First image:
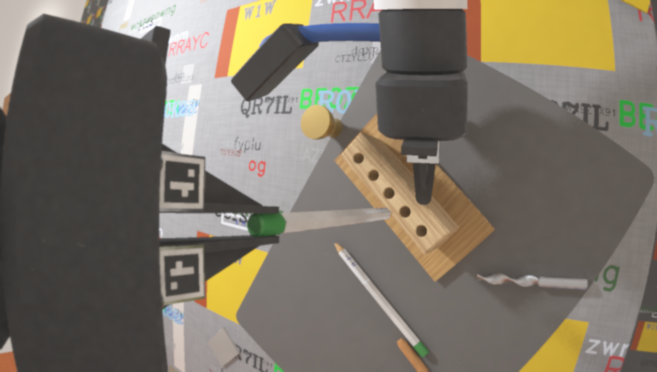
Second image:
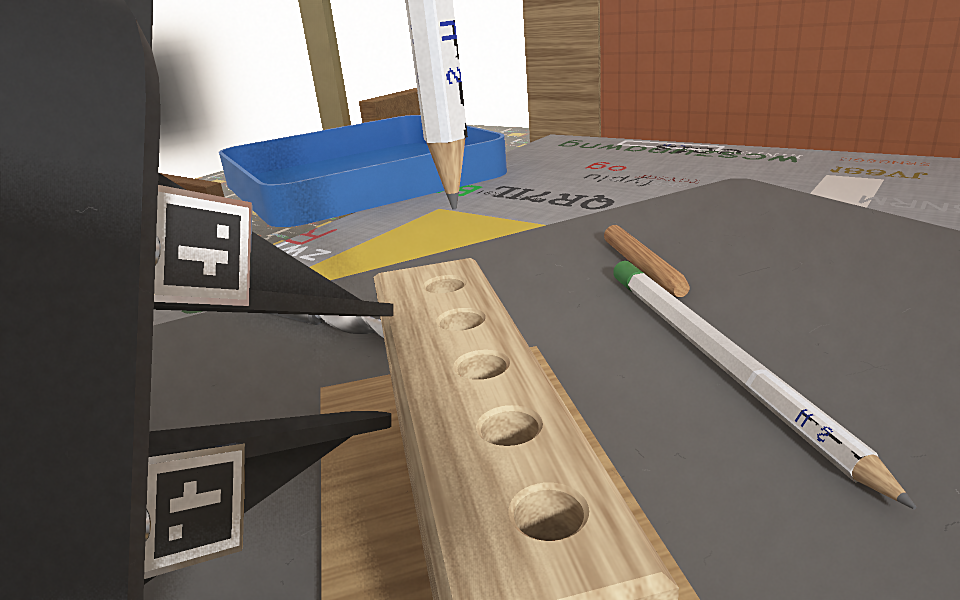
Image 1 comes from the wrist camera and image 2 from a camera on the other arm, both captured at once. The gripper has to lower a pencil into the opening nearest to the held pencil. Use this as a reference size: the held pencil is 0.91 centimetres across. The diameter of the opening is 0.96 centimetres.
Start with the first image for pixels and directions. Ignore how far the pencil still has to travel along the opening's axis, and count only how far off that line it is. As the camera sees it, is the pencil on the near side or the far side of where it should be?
the far side
